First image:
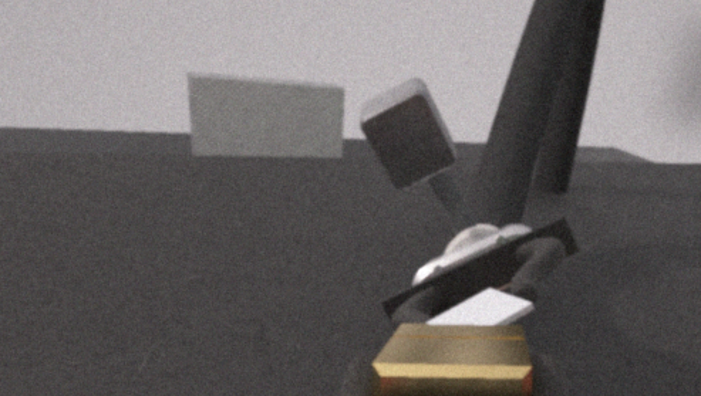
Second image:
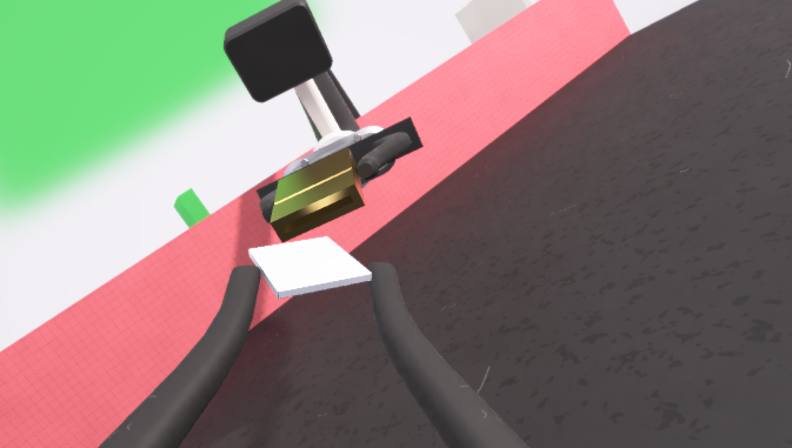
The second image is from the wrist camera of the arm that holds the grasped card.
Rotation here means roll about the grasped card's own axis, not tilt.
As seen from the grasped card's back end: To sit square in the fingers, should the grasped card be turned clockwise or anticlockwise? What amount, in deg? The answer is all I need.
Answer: Clockwise, 1.6°

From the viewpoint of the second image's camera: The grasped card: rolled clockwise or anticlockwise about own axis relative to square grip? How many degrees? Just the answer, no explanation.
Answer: Anticlockwise, 1.6°

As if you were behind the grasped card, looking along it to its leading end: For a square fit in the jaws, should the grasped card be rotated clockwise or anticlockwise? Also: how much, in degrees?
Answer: Clockwise, 1.6°
